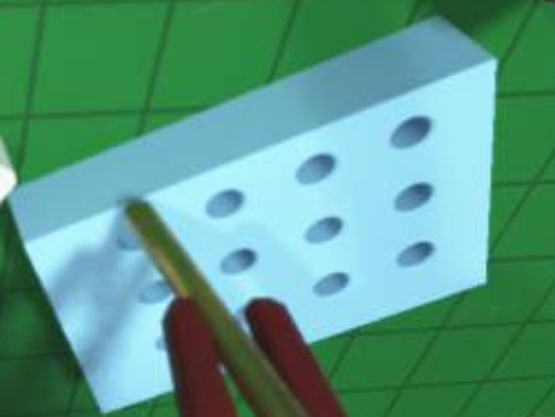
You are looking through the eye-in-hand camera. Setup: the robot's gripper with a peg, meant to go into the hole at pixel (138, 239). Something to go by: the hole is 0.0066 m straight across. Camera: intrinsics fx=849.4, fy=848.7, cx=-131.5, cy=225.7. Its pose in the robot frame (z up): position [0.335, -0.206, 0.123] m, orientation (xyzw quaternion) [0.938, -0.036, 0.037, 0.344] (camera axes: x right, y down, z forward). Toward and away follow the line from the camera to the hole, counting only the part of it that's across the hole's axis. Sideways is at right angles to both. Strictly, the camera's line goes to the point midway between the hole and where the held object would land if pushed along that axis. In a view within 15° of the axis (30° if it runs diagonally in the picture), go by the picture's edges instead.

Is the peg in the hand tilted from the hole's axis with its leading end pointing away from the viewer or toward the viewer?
away
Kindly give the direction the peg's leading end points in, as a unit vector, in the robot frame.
[-0.05, -0.07, -1.00]
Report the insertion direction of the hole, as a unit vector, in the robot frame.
[0.00, 0.00, -1.00]
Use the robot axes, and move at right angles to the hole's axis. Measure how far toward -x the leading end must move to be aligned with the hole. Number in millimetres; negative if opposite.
-2.0
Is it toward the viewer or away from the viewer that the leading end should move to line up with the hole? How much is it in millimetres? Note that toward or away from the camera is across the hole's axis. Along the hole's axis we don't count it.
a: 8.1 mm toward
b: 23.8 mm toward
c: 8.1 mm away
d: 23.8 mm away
c
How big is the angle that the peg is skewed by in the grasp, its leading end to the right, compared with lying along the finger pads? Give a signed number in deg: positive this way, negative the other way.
-8
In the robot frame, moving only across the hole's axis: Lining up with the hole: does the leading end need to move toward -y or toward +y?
-y
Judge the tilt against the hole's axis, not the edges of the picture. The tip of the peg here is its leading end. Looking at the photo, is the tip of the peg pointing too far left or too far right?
It's pointing too far left.
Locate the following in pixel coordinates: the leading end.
(139, 213)
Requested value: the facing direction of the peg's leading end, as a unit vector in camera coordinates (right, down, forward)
[-0.14, -0.58, 0.80]
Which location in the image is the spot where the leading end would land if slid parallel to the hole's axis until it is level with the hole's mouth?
(134, 205)
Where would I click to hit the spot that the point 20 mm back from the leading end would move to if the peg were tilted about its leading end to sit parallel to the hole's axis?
(183, 297)
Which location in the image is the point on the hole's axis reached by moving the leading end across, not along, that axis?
(142, 248)
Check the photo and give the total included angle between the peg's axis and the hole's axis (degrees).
5
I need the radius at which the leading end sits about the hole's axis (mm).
8.4
